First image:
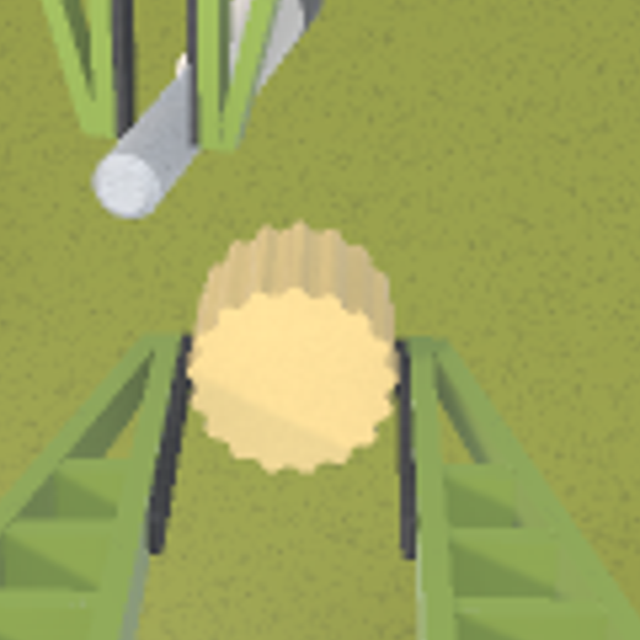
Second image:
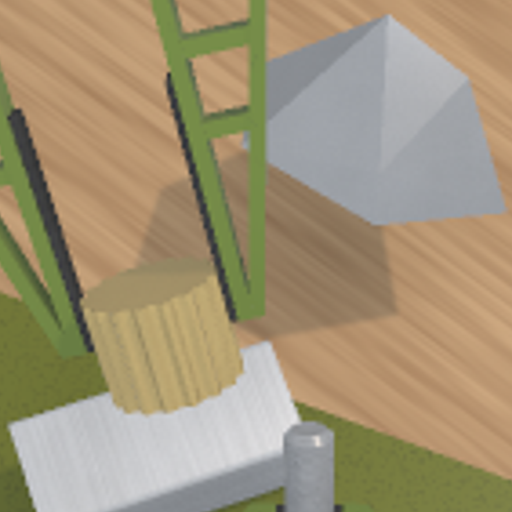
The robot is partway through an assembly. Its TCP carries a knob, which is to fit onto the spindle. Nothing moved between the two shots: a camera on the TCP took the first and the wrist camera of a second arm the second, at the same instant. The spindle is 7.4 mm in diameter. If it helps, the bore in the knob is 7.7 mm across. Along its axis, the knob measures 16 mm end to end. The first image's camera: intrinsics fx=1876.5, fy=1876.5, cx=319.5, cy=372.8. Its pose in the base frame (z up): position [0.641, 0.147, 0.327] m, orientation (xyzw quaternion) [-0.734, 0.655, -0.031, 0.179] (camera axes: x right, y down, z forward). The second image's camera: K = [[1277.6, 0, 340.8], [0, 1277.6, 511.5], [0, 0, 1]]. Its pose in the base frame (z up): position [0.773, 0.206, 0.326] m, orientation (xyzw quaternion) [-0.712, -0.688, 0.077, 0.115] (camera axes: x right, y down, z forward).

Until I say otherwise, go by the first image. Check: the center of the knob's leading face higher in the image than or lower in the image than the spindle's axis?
Lower
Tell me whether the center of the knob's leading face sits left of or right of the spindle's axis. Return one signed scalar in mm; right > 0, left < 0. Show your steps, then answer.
Leading end at [297, 312], spindle at [123, 190]
Gap along the axis ≈ 2.7 mm
Pushed straight on, it lands at [303, 301]
Its miss has a component of 178.2 px right
Scale that way ≈ 9.13 px/mm
Offset = 178.2 / 9.13 = 19.5 mm
Answer: 19.5
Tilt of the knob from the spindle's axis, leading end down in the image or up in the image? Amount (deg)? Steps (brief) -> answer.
Leading end at [297, 312]
10 mm back along its center line: [294, 355]
If it were straight, that would be at [272, 356]
The difference has a component of 2.2 px up in the image
At about 8.77 px/mm, that's 2.2 / 8.77 = 0.3 mm
Its tail end leans asin(0.3 / 10) = 2° that way, so its leading end points down in the image
Answer: Down, 2°
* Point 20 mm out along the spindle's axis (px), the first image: [56, 271]
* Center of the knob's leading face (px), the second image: [178, 382]
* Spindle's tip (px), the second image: [308, 428]
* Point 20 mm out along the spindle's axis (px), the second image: [307, 295]
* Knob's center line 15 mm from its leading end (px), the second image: [150, 290]
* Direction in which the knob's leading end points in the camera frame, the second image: [0.21, 0.84, 0.49]
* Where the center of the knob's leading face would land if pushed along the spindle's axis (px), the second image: [179, 399]
